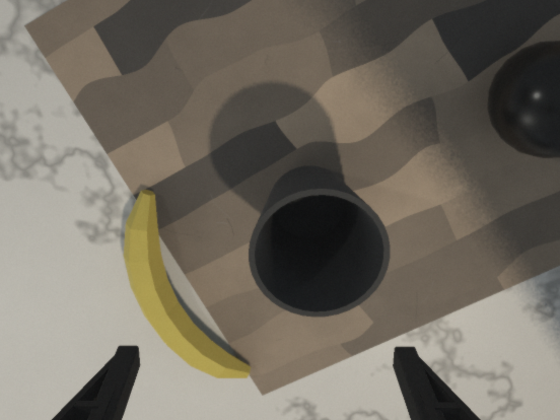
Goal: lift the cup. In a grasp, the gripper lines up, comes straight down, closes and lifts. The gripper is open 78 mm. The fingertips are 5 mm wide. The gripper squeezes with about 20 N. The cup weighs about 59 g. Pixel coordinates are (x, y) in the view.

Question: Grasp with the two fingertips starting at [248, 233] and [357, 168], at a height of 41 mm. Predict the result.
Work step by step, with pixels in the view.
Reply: Way in: clear.
The fingers overlap it by 39 mm from their tips.
Width at the pads: 70 mm
Once gripped, the pads press on it about 20° from head-on.
Weight: about 59 g
Center of mass: [312, 225], 18 mm horizontally from the middle of where it's gripped
The pads can hold that.
Answer: It's held firmly, and lifts cleanly.
